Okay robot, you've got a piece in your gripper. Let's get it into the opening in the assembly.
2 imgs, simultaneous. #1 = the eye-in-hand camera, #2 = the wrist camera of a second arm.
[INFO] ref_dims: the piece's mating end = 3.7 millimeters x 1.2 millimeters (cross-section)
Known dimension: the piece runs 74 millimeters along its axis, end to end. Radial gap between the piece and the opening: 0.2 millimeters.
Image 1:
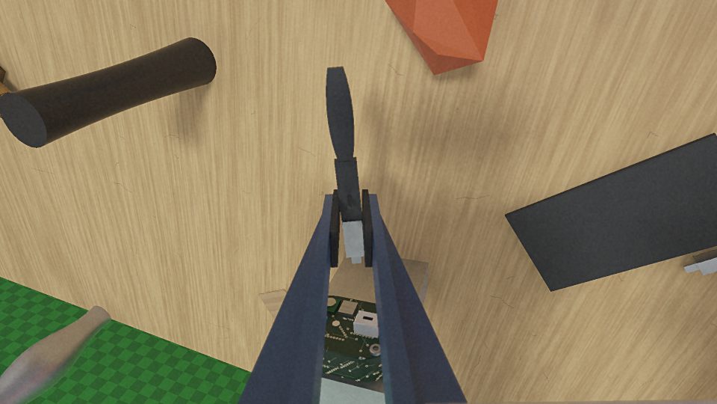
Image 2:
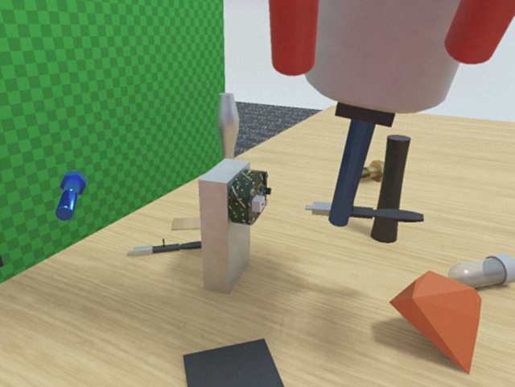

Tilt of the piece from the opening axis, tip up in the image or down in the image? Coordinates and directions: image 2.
Down

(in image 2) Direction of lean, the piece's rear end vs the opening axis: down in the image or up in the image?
Up

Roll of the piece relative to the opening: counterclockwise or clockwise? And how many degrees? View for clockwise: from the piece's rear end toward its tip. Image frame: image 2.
Hard to tell from this view: somewhere between 16.0° counterclockwise and 46.0° counterclockwise. I'd look again from closer, or from another side.

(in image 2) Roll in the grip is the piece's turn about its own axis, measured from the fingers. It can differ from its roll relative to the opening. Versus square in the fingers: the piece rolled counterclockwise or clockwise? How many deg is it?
Unclear from this view: probably between 14.0° clockwise and 17.0° counterclockwise. I'd look again from closer, or from another side.

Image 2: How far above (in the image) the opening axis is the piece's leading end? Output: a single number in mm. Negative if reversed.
2

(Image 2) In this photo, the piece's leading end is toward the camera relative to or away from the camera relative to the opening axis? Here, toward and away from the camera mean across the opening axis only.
Away
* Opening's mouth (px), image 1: (367, 318)
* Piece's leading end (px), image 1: (356, 262)
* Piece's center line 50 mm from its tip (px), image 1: (343, 142)
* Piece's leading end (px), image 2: (305, 207)
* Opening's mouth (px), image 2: (262, 204)
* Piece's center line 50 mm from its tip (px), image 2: (383, 214)
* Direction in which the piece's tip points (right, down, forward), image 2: [-0.96, -0.08, 0.26]
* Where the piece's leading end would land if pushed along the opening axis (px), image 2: (264, 201)
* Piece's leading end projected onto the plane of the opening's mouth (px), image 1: (359, 317)

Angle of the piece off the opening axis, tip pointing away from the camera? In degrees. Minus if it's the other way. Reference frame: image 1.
1.3

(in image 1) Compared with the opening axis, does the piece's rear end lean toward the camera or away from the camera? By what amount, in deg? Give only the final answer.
Toward, 1.3°
